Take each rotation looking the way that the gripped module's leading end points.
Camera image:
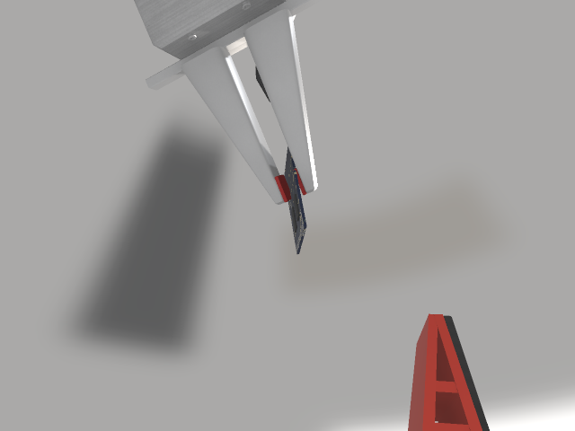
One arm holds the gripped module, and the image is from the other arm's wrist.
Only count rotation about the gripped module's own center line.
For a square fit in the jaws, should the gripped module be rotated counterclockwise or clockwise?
Clockwise
